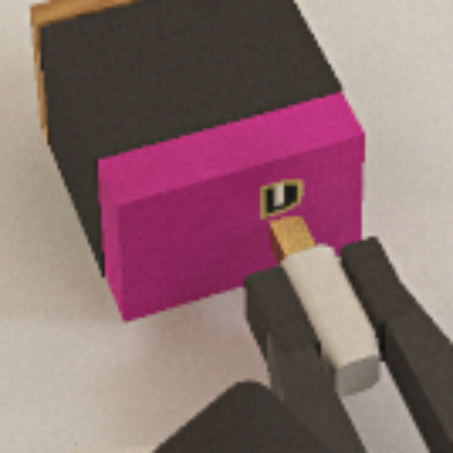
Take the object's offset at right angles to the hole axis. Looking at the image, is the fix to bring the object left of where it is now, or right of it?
The fix is to bring it right.
